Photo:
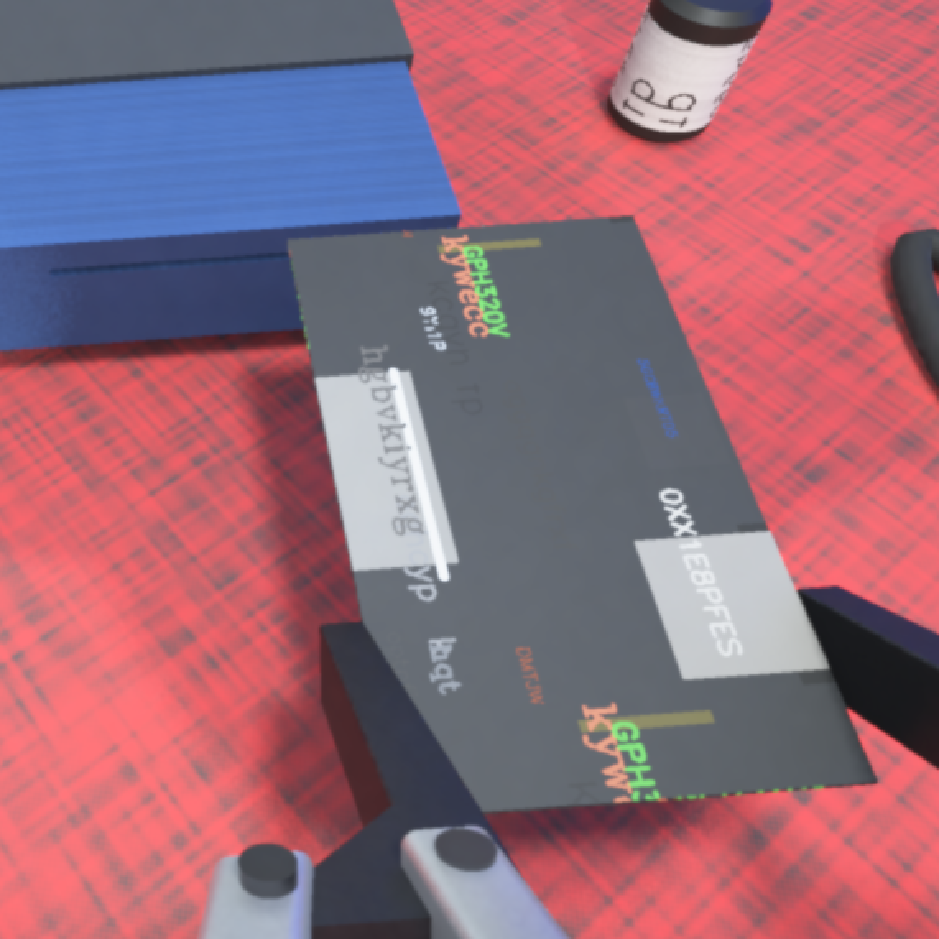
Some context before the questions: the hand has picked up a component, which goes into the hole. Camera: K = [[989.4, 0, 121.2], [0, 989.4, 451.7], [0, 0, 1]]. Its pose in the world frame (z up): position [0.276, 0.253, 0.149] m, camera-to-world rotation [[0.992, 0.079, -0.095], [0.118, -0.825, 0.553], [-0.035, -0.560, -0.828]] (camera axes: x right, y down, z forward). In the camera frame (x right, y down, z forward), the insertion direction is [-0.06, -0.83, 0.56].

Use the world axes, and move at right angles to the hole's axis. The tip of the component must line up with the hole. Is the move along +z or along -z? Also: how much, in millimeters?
13 mm -z
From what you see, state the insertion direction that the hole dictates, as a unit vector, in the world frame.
[-0.18, 0.98, 0.00]
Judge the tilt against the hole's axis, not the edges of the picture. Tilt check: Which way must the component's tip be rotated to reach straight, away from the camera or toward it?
The tip must be rotated 4° away from the camera.
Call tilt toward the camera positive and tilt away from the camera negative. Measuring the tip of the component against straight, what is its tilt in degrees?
+4°
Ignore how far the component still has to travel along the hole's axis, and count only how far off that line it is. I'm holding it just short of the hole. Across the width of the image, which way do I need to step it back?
To the left.
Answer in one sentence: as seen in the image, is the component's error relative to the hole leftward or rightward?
Its error is rightward.
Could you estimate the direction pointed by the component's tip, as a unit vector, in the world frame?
[-0.18, 0.98, 0.08]
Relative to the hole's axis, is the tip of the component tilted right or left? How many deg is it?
1 deg right
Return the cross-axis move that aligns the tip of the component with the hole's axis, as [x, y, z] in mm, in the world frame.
[-36.9, -6.9, -12.7]
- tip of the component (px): [459, 228]
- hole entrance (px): [210, 261]
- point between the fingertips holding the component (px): [578, 645]
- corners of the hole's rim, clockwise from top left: [53, 269], [366, 246], [365, 254], [54, 276]
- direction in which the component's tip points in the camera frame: [-0.07, -0.87, 0.50]
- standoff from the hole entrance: 9 mm
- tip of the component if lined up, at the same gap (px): [216, 301]
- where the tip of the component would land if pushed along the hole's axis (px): [444, 188]
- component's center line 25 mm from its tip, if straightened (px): [504, 351]
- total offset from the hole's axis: 40 mm
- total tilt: 4 deg
